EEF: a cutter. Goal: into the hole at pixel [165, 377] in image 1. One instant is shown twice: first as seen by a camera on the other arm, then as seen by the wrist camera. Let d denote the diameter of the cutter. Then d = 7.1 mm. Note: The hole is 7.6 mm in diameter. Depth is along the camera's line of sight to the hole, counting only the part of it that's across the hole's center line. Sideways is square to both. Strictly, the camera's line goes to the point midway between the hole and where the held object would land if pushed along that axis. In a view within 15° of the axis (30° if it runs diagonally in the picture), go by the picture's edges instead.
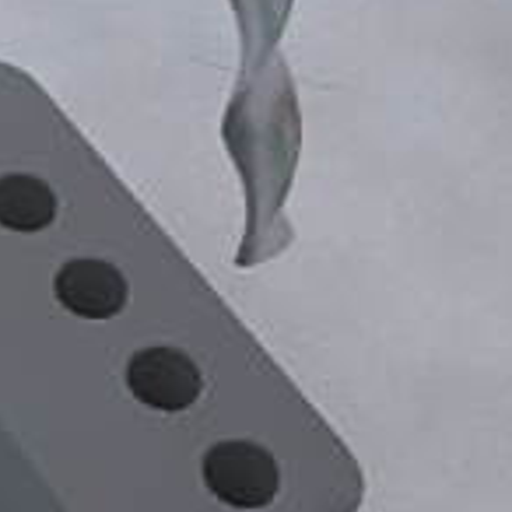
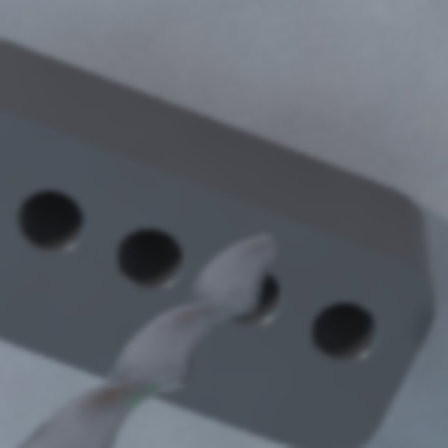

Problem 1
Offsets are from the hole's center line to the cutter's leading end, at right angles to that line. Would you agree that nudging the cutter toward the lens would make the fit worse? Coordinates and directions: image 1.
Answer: No

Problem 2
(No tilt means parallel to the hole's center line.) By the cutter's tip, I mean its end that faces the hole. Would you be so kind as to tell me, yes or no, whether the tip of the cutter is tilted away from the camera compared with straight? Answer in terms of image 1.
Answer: No

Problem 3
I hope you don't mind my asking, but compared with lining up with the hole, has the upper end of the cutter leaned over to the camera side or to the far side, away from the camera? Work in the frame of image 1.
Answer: Far side

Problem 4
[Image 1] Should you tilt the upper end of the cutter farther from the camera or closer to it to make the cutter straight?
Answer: closer

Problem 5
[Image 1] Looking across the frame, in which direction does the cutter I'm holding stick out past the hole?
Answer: To the right.

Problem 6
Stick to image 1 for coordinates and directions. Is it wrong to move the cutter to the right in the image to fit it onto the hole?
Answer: Yes

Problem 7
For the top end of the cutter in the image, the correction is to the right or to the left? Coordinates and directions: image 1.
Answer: right
